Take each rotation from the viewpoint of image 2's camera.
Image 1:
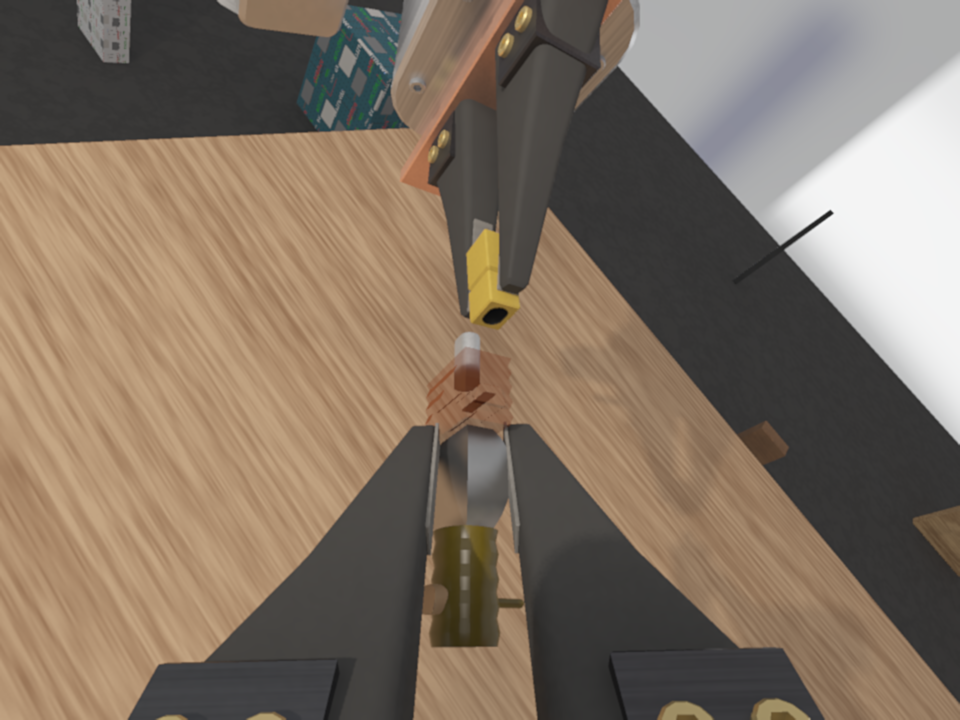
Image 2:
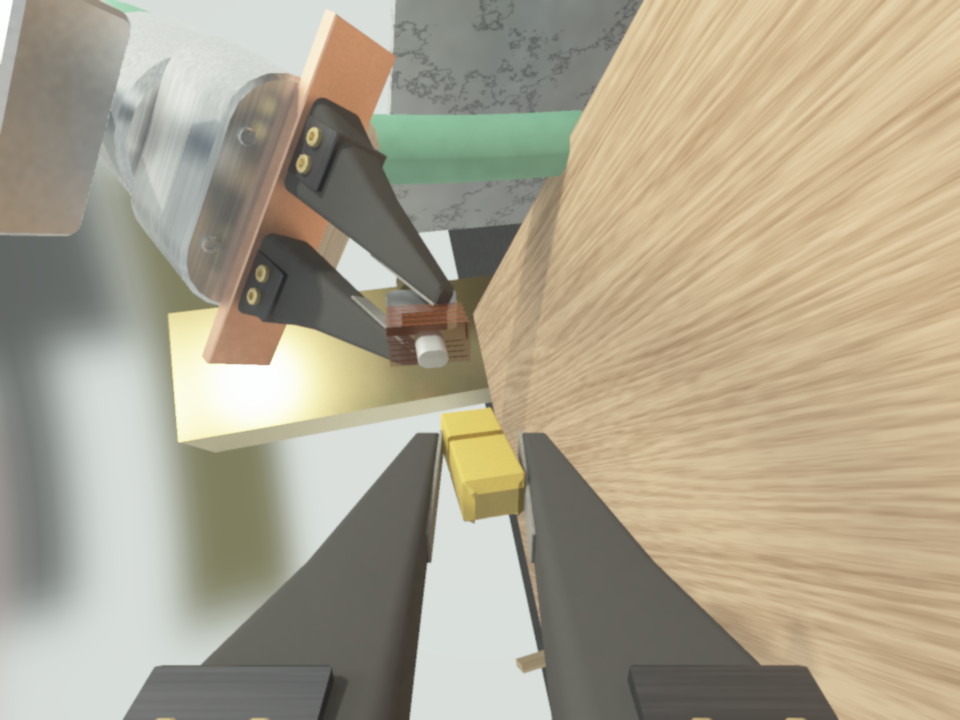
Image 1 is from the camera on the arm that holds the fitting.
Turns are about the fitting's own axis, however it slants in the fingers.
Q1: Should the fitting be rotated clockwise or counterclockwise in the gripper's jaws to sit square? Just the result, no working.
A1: Clockwise
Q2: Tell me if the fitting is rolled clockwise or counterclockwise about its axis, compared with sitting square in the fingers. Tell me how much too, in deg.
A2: Counterclockwise, 28 degrees
